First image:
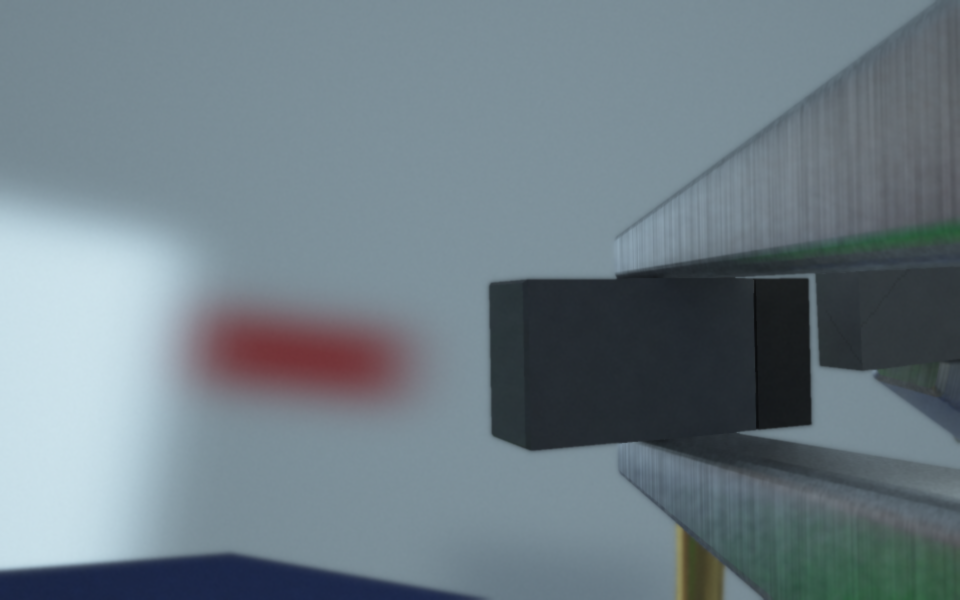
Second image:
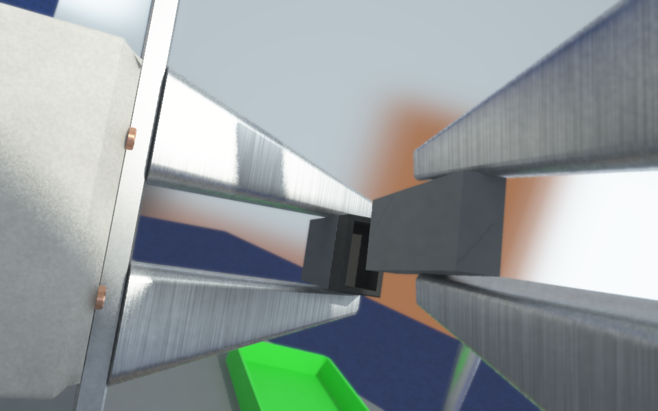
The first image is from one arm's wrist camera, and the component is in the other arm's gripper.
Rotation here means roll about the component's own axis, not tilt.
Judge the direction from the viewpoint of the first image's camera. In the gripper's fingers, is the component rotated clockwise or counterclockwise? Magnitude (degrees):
10° counterclockwise
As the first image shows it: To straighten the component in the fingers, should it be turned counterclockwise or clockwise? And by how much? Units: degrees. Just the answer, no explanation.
10° clockwise
